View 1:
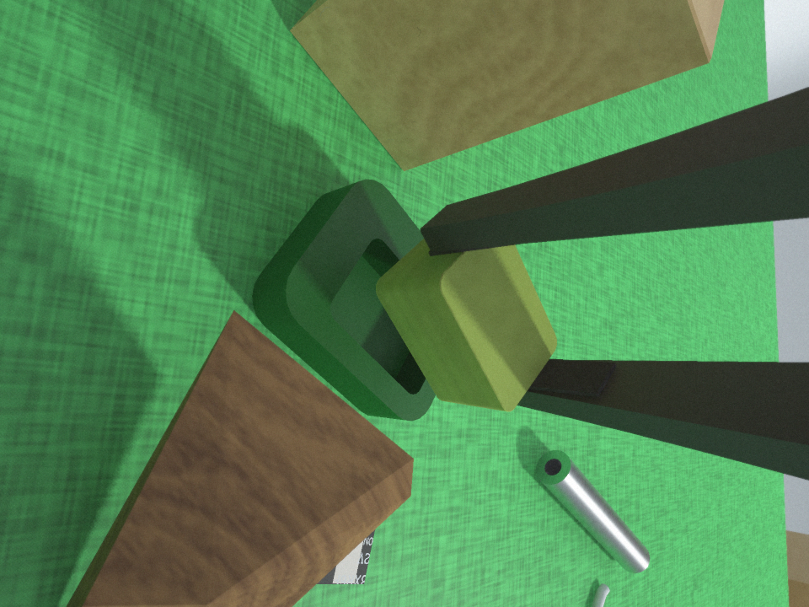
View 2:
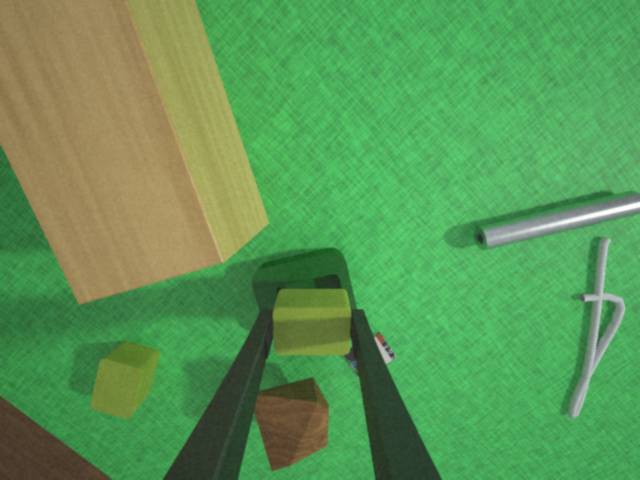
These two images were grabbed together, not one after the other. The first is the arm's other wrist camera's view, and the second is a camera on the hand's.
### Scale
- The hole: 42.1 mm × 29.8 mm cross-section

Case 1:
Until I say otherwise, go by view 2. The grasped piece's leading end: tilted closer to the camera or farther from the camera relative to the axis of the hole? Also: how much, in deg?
4° closer
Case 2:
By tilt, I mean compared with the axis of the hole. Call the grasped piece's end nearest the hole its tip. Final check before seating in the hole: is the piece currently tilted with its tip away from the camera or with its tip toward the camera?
It is tilted with its tip 4° toward the camera.
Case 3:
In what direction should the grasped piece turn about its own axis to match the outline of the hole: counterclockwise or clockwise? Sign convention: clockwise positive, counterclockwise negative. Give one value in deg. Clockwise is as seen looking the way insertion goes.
-13
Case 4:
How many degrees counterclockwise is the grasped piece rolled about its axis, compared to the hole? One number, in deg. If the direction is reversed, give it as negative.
-13
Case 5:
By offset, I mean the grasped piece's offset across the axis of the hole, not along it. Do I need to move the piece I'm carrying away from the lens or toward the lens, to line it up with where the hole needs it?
I need to move it away from the lens.
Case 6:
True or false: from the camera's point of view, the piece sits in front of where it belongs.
True
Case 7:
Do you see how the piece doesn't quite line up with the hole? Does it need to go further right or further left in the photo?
It needs to go further left.
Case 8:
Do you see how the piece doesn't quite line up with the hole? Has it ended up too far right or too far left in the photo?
It's ended up too far right.
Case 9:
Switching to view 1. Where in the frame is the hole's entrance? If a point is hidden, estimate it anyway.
(396, 318)
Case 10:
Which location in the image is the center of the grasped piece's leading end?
(438, 316)
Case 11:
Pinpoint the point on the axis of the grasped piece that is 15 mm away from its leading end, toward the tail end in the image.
(479, 316)
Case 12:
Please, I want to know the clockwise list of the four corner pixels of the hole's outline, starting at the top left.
(376, 232), (453, 323), (415, 399), (325, 311)
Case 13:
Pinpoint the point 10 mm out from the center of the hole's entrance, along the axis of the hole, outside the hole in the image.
(420, 316)
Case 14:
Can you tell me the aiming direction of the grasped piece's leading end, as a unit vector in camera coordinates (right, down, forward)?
[-0.65, 0.02, 0.76]
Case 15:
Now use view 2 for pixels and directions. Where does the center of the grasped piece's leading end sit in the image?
(312, 310)
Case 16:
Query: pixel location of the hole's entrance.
(311, 301)
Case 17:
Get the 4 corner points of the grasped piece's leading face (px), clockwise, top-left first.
(278, 288), (347, 288), (346, 331), (280, 331)
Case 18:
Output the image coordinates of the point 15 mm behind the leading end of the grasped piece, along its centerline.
(312, 323)
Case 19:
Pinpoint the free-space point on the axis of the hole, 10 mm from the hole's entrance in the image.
(311, 307)
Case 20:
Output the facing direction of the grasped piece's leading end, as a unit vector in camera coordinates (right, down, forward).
[0.00, -0.27, 0.96]
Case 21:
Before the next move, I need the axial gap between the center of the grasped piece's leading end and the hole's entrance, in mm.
16
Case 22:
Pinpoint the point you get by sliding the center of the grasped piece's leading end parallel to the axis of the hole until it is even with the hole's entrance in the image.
(313, 299)
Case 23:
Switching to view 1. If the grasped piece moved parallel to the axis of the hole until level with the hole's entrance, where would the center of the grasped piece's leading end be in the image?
(399, 319)
